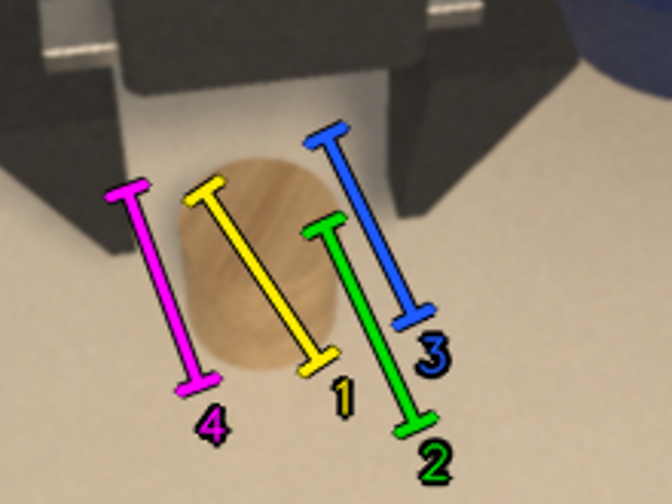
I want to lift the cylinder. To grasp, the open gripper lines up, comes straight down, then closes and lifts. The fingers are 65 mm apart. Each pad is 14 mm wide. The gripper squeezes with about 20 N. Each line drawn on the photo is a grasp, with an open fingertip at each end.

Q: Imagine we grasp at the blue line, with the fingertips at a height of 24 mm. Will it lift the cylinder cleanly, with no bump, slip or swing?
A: No
